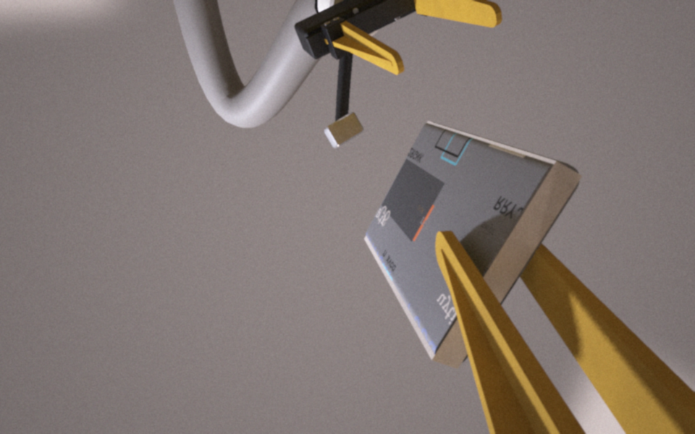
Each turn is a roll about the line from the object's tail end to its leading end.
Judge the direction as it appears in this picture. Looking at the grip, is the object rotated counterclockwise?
no

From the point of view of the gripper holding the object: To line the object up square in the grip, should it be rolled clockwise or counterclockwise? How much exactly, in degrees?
counterclockwise, 30°

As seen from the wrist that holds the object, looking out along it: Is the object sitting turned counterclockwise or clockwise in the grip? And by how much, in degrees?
clockwise, 30°
